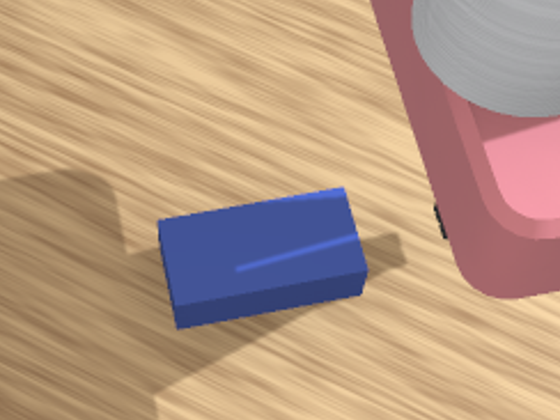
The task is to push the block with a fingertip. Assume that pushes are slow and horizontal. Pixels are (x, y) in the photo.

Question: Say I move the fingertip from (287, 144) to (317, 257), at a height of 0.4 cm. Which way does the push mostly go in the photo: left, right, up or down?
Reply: down

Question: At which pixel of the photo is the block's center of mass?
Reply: (260, 258)

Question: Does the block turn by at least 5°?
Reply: Yes
